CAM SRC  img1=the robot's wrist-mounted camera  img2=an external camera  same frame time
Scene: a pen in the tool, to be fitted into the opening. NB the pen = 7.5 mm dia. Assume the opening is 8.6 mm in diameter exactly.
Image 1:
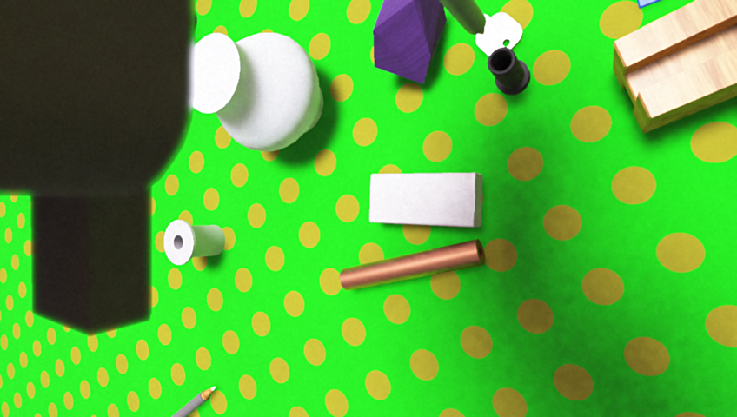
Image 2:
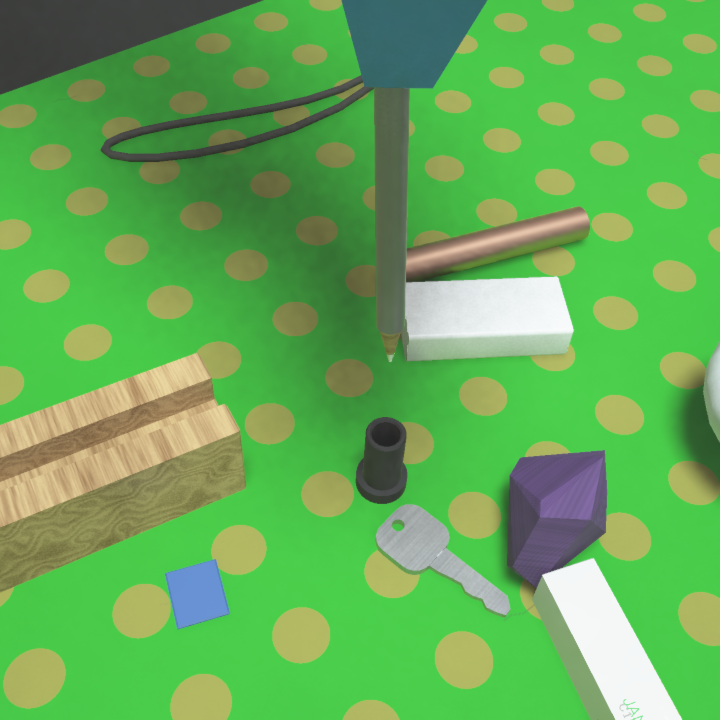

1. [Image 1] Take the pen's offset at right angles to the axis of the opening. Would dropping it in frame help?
No

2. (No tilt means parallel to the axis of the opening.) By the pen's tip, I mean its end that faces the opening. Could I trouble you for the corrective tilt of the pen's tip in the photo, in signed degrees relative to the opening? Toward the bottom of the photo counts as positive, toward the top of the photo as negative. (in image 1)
+7°

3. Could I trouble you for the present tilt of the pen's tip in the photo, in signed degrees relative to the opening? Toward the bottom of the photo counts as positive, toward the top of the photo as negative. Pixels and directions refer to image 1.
-7°

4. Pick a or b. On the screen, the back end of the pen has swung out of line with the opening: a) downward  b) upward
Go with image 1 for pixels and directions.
a

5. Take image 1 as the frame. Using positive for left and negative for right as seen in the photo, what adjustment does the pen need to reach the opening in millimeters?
+1 mm

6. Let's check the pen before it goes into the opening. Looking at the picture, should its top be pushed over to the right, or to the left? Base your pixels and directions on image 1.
Left
